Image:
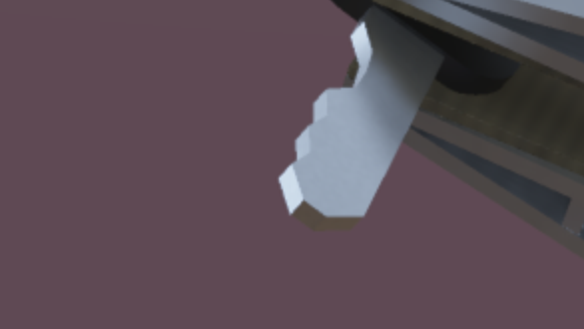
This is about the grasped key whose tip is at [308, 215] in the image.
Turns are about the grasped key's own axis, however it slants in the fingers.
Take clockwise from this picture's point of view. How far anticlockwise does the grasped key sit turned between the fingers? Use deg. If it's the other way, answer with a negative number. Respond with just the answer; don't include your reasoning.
-19
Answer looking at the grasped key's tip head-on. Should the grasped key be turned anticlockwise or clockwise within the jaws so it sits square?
anticlockwise
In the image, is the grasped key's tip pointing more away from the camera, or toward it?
toward
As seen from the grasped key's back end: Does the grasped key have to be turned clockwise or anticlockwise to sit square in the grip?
clockwise
